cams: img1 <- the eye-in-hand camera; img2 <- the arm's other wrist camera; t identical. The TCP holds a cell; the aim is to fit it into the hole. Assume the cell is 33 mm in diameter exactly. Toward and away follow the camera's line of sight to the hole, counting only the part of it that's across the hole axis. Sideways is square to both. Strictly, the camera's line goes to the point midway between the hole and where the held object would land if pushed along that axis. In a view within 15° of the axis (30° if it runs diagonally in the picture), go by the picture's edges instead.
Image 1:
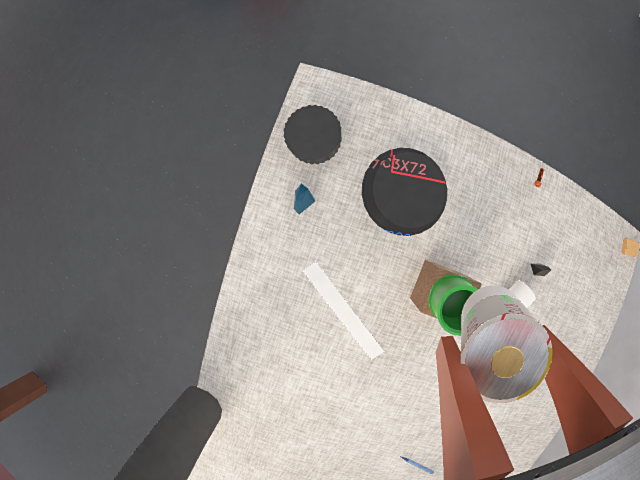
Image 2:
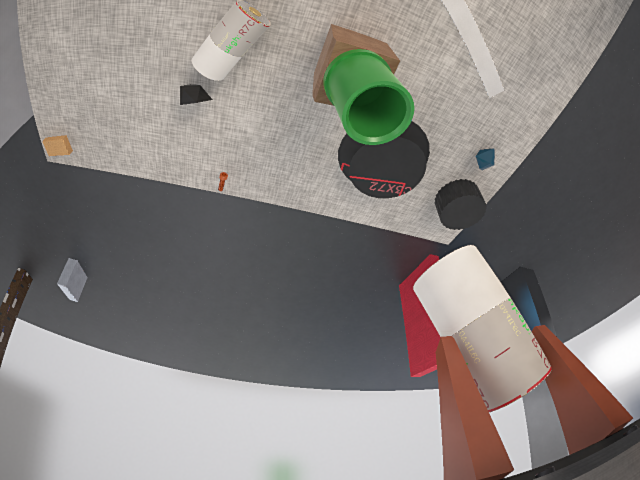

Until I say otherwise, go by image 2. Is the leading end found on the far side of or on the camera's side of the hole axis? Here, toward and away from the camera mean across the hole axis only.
Far side

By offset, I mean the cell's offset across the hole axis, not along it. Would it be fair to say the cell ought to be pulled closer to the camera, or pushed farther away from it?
pulled

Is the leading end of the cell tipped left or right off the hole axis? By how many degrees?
Left, 10 deg

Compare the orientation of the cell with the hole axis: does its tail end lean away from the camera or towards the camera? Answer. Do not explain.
Away
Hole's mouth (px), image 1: (462, 311)
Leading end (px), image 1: (491, 316)
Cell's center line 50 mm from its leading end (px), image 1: (503, 350)
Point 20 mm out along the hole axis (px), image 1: (468, 317)
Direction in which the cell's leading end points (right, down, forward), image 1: [0.44, -0.01, 0.90]
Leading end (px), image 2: (445, 269)
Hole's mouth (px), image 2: (379, 114)
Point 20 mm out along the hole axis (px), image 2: (391, 134)
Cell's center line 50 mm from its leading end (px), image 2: (504, 368)
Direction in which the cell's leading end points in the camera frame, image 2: [-0.37, -0.76, 0.53]
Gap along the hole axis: 89.3 mm
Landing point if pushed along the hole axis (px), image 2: (385, 142)
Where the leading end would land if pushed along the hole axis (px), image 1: (457, 286)

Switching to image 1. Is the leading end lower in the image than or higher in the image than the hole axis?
Higher

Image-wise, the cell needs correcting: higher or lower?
Lower
